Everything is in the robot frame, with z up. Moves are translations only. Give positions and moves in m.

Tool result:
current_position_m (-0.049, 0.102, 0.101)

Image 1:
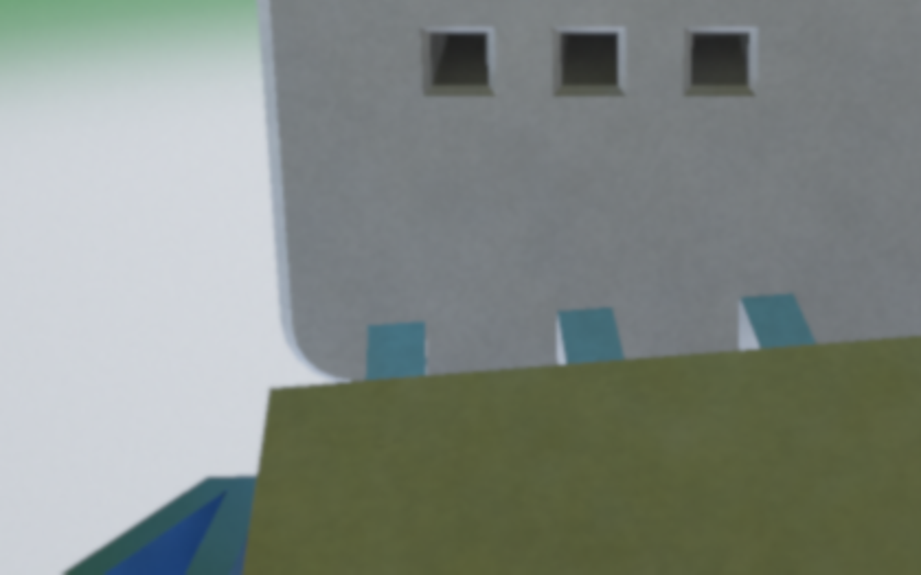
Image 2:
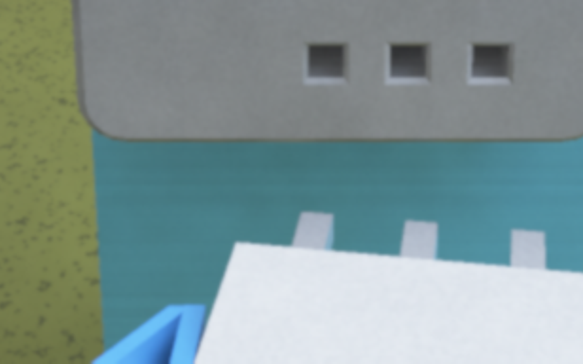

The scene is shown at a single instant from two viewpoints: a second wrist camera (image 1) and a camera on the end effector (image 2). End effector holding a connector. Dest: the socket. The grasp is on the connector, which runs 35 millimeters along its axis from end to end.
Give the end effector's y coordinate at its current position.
0.102 m
